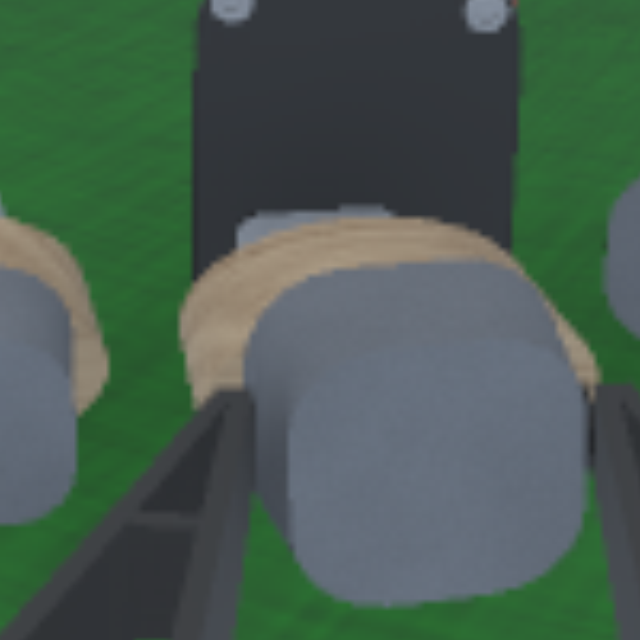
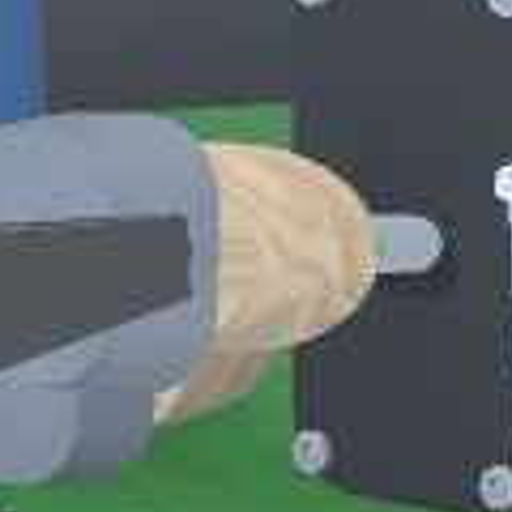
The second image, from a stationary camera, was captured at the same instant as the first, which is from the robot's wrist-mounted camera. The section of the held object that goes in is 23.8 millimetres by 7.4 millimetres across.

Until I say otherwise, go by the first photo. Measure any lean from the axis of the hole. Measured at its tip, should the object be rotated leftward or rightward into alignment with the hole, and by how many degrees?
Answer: Rightward, 11°
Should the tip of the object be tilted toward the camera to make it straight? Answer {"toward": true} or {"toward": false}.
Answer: {"toward": true}
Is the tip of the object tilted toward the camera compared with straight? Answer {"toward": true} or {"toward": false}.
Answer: {"toward": false}
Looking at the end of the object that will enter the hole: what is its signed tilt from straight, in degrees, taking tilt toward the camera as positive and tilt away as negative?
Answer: -7°
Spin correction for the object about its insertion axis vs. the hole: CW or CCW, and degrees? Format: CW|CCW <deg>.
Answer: CW 3
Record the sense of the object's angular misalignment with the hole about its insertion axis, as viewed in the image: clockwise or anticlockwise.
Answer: anticlockwise
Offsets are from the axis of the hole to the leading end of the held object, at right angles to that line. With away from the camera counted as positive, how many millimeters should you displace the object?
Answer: 3.1 mm
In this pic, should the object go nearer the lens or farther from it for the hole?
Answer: Farther
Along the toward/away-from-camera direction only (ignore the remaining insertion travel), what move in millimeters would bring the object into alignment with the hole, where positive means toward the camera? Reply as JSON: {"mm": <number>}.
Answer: {"mm": -3.1}
